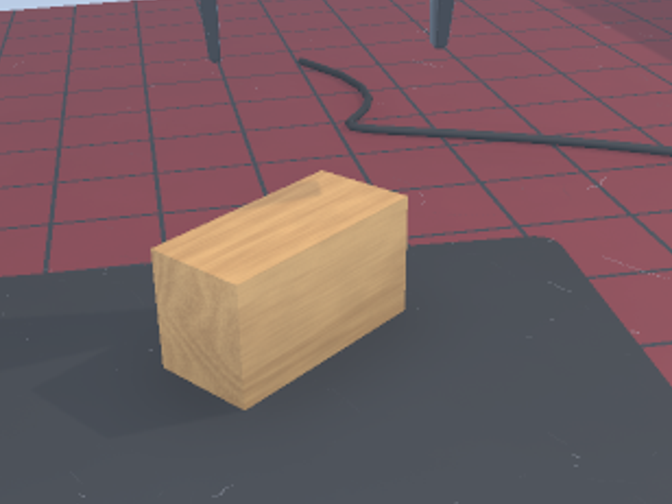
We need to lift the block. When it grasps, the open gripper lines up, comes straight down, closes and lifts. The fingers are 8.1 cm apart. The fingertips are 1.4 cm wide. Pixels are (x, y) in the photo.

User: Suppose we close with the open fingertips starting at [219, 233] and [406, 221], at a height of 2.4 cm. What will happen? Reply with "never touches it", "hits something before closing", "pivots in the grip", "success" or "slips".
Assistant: slips
